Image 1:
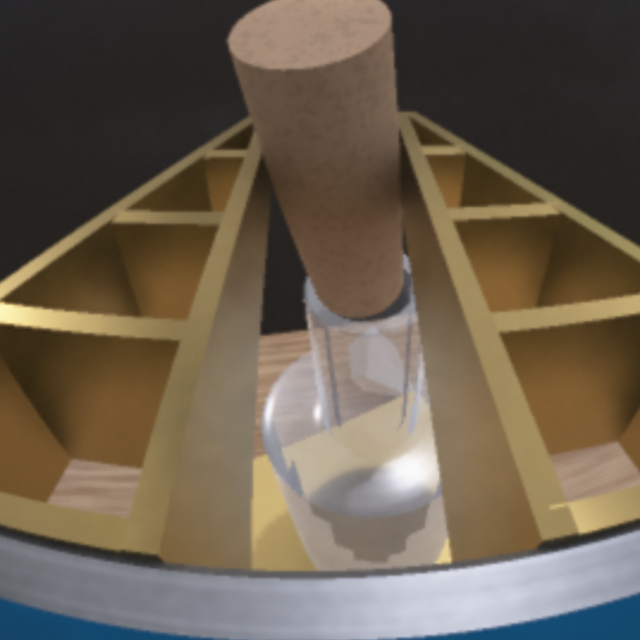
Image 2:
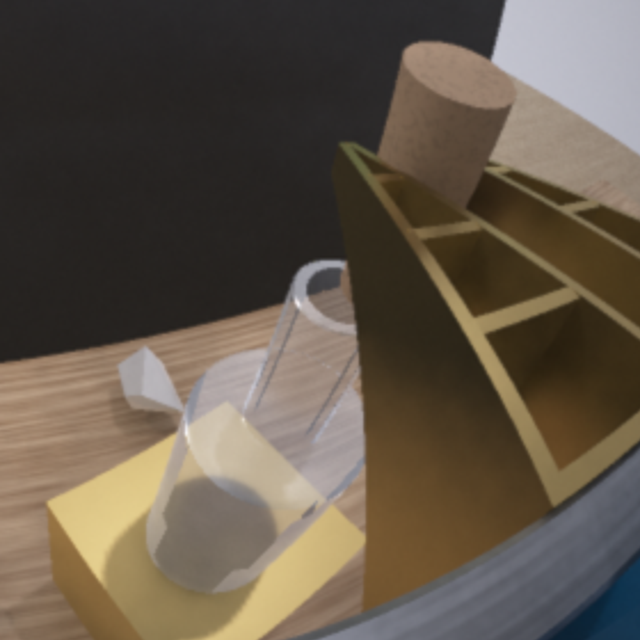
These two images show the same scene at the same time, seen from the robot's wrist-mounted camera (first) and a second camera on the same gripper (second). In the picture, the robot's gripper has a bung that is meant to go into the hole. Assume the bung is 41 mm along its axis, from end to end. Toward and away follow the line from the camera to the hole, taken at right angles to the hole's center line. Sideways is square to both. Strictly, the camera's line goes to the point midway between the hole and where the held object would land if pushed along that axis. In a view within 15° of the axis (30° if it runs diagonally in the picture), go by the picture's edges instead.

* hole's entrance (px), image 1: [366, 286]
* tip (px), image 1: [358, 280]
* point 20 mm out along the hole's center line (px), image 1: [365, 191]
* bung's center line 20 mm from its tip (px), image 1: [338, 181]
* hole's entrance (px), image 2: [343, 294]
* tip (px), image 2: [375, 285]
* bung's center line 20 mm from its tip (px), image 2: [414, 198]
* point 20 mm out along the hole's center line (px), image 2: [377, 209]
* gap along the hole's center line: 10 mm
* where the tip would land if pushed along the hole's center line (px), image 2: [355, 326]
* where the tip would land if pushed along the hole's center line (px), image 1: [360, 324]
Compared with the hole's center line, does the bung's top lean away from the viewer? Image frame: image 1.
no
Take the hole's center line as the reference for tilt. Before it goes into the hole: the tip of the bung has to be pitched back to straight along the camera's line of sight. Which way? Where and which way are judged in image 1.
Toward the lens
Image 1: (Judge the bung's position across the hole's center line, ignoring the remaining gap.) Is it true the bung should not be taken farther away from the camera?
No
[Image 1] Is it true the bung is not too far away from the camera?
Yes
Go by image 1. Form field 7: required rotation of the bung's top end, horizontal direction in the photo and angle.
Right, 6°
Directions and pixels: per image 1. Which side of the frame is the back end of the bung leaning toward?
Left
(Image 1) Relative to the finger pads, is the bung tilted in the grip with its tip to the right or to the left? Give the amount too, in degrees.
8 degrees right
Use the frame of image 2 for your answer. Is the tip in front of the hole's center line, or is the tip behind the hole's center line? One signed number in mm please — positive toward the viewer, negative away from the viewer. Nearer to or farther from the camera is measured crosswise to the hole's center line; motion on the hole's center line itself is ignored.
+7
